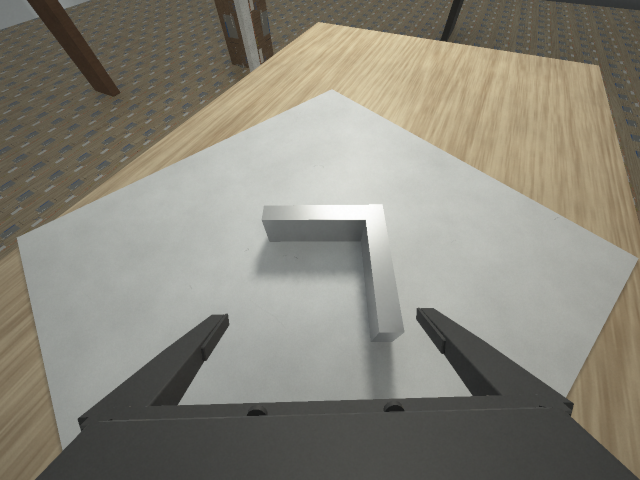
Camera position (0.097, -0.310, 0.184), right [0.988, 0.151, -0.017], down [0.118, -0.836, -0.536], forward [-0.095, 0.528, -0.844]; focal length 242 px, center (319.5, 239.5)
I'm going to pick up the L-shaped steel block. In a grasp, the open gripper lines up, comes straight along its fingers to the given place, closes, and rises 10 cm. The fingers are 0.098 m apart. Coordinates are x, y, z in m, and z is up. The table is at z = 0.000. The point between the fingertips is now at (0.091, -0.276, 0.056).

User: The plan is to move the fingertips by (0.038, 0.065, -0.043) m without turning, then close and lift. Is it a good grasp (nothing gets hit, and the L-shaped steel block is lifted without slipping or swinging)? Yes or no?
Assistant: Yes
